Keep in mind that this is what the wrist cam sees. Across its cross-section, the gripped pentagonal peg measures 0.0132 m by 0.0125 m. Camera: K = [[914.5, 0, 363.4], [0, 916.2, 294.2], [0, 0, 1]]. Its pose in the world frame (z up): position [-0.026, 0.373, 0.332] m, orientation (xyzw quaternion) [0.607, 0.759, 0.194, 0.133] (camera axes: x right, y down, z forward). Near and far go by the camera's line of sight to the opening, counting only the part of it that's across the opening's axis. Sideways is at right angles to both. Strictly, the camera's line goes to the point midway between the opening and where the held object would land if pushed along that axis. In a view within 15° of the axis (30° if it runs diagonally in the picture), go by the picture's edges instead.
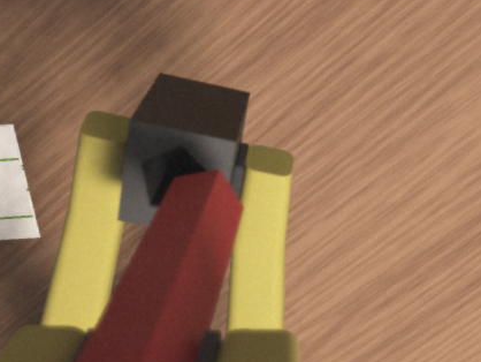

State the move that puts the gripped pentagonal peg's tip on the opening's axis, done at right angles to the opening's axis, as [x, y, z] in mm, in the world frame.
[2.2, -6.8, 0.0]
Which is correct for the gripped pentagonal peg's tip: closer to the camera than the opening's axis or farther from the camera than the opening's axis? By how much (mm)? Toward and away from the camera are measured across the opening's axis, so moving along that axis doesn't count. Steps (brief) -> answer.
Tip at [205, 201], opening at [175, 182]
Gap along the axis ≈ 11.5 mm
Pushed straight in, it lands at [213, 178]
Its miss has a component of 16.6 px closer to the camera
Scale that way ≈ 4.88 px/mm
Offset = 16.6 / 4.88 = 3.4 mm
So: 3.4 mm closer
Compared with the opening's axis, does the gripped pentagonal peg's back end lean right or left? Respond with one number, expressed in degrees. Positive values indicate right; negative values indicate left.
-2
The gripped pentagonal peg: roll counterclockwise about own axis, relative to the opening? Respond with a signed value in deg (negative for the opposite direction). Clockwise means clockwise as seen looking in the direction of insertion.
-12
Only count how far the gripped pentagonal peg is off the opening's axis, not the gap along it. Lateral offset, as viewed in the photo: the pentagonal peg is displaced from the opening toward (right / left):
Right
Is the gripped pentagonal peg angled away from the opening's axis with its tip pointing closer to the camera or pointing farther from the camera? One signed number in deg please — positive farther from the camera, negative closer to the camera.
3
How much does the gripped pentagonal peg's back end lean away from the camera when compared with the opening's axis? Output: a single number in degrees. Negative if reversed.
-3
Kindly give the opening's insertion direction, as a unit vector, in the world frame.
[-0.01, 0.00, -1.00]
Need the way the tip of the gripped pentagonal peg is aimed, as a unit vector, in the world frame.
[0.04, 0.02, -1.00]
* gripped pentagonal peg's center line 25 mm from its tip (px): [184, 254]
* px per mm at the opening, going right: 5.4
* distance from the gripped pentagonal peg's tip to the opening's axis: 7.2 mm
